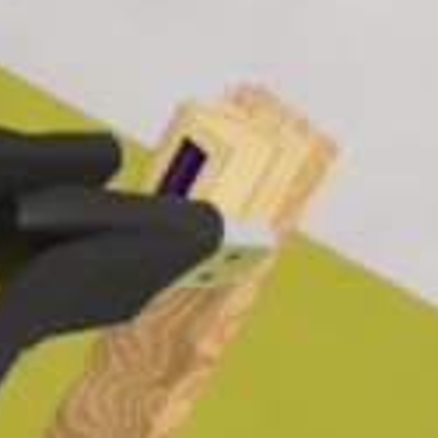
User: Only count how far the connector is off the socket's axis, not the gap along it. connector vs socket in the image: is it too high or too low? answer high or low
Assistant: low

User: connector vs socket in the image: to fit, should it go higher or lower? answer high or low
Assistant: high

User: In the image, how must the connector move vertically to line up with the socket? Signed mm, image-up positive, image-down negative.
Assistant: +10.2 mm

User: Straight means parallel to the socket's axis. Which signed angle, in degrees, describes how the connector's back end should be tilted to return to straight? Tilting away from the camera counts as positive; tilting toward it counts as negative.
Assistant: -7°

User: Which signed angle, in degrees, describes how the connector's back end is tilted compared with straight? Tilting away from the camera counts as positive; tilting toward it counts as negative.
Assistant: +7°

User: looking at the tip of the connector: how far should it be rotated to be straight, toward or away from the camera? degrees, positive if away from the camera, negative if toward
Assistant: +7°

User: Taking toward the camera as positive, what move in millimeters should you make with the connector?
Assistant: -14.0 mm

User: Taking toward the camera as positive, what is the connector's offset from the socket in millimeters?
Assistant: 14.0 mm

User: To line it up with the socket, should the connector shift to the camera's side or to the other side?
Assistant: the other side

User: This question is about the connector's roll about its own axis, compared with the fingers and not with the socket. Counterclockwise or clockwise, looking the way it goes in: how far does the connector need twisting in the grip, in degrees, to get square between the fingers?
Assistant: counterclockwise, 12 degrees

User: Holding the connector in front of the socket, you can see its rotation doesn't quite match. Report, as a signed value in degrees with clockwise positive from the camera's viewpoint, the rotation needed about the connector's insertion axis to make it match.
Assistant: -26 degrees

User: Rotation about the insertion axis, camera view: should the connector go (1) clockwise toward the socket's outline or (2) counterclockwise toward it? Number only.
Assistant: 2

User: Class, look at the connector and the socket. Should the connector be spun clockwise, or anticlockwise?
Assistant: anticlockwise

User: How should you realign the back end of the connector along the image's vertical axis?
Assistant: Tilt it down

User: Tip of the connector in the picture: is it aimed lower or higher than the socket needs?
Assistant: lower

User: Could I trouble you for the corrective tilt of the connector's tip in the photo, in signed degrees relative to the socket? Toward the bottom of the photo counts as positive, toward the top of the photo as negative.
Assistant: -5°
